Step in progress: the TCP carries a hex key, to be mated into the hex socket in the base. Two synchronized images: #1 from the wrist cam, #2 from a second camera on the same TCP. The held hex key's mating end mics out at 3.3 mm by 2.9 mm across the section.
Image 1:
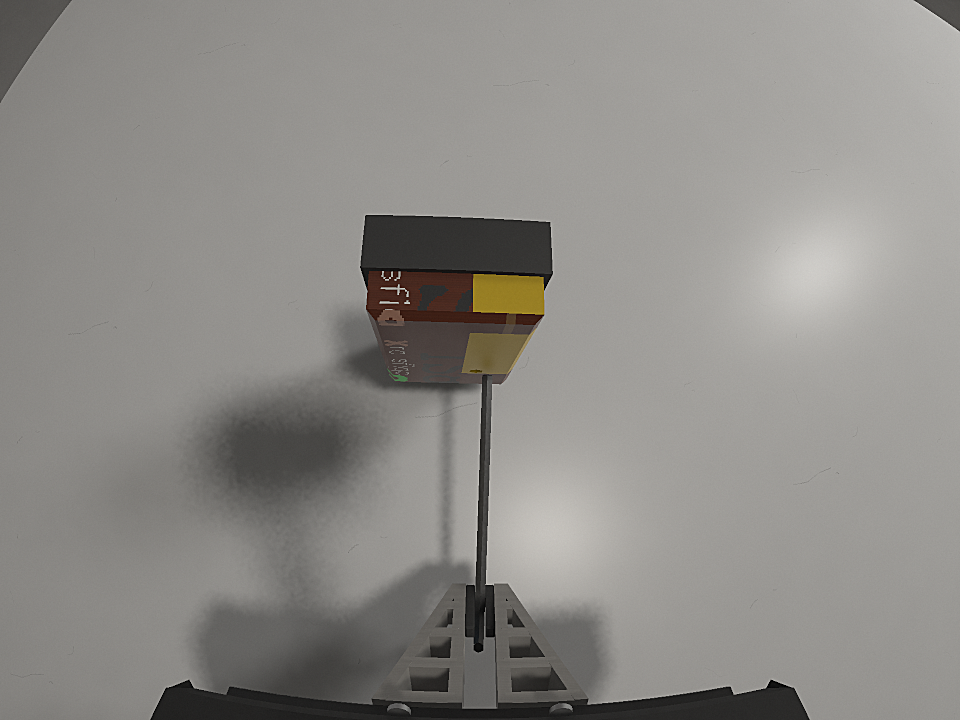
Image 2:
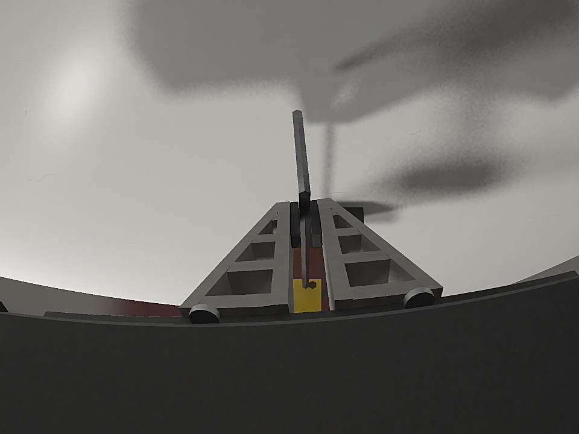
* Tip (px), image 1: [487, 375]
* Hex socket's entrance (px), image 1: [475, 371]
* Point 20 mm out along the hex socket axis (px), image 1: [475, 441]
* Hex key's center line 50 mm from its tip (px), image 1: [481, 552]
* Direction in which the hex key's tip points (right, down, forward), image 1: [0.03, -0.99, 0.16]
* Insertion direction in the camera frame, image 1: [0.01, -0.97, 0.25]
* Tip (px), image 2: [305, 285]
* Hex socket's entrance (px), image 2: [312, 284]
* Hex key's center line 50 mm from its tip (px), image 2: [305, 238]
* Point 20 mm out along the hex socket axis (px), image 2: [312, 274]
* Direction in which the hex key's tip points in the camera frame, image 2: [0.05, 0.49, 0.87]
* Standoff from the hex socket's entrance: 1 mm
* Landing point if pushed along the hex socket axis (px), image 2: [305, 286]
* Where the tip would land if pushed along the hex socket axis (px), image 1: [487, 371]
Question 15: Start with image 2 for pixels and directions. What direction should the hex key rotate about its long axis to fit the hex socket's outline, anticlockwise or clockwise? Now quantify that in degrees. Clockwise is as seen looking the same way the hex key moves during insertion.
Can't tell exactly from this view: probably between 35° clockwise and 1° clockwise. A closer look or another angle would help.
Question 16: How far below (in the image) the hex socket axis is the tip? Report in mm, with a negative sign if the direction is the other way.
1
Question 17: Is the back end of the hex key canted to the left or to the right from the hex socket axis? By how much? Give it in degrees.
Right, 1°
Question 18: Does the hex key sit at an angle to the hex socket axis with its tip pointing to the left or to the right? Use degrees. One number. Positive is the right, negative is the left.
-1
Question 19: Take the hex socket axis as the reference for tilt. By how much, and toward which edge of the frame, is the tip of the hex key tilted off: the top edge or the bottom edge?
5° toward the bottom edge
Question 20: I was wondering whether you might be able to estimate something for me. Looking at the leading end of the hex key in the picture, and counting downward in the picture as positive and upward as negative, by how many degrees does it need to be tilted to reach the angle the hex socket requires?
-5°
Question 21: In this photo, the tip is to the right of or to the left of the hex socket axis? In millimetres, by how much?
Left, 3 mm
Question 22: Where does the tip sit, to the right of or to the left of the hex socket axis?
Left
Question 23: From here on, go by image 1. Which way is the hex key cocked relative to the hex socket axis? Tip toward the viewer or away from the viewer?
Toward
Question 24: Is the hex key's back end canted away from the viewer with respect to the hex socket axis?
Yes
